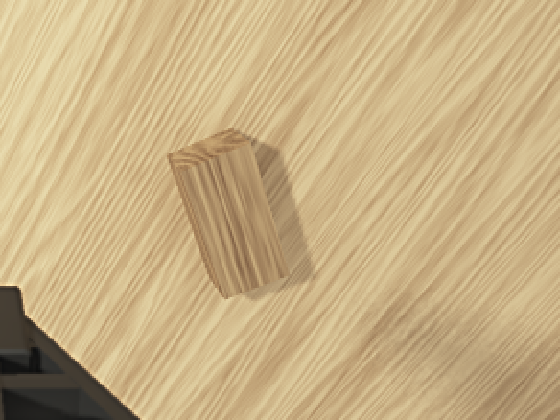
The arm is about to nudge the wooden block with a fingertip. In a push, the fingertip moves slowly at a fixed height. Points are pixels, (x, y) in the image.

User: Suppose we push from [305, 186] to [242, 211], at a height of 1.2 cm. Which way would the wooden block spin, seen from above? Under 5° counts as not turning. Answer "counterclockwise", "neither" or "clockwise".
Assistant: neither
